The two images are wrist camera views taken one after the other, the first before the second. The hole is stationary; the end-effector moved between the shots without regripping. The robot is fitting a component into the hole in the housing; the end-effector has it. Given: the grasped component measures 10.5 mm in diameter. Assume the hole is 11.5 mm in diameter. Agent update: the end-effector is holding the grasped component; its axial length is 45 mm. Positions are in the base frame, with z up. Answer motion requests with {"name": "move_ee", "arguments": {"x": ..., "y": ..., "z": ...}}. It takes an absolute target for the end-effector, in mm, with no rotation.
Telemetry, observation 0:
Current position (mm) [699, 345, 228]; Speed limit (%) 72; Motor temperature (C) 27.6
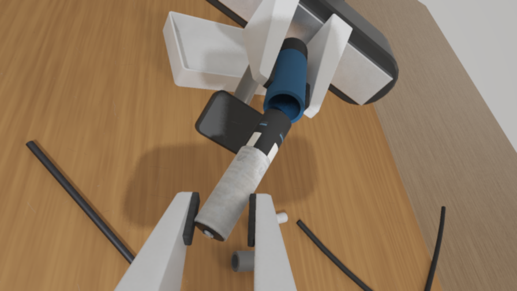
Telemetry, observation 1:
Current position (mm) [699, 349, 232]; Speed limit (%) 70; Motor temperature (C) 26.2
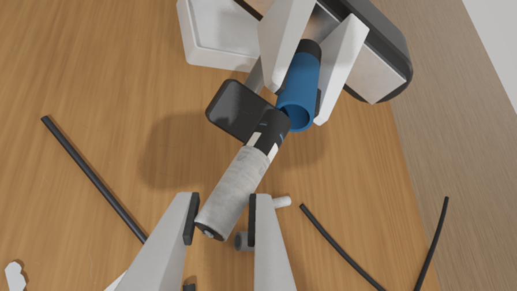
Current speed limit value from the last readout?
70%
